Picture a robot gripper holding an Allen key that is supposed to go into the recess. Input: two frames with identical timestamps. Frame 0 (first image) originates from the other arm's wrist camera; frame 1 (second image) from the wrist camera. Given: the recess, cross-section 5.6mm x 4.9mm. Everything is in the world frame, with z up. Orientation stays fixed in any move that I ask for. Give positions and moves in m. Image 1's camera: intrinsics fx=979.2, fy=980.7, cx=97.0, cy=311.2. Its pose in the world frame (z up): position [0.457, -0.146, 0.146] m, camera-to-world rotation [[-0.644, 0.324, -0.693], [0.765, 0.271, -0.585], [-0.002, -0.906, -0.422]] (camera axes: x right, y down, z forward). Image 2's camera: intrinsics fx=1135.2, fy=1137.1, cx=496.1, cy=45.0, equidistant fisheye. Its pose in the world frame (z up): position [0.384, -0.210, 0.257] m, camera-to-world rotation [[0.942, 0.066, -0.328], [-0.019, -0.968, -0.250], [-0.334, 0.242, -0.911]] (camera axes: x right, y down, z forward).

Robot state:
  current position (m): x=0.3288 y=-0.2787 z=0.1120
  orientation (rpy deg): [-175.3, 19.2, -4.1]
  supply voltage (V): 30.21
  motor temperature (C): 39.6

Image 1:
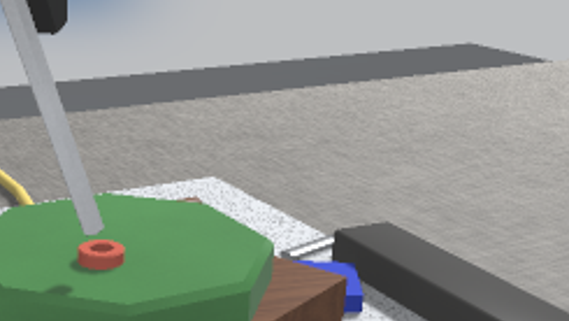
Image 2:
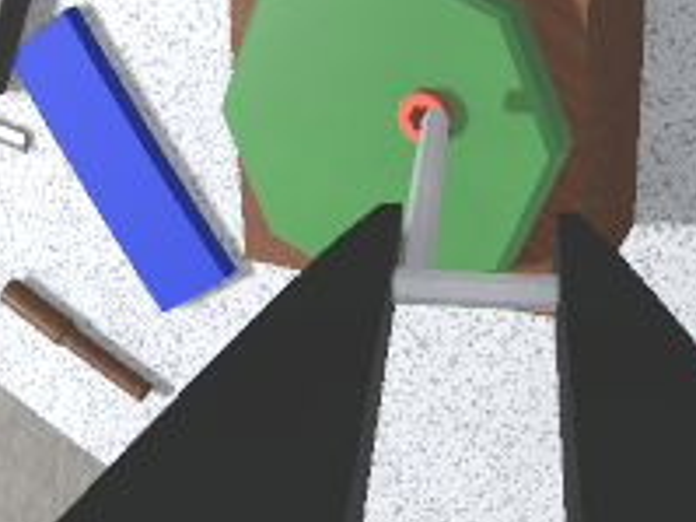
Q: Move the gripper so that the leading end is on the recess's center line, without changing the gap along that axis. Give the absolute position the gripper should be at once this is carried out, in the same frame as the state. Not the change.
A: x=0.3232 y=-0.2814 z=0.1120
